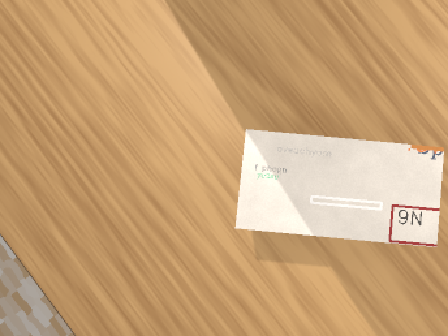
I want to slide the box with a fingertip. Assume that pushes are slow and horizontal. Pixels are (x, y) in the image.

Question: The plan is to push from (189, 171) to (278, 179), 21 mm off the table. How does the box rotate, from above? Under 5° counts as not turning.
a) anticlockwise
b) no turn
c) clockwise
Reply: b
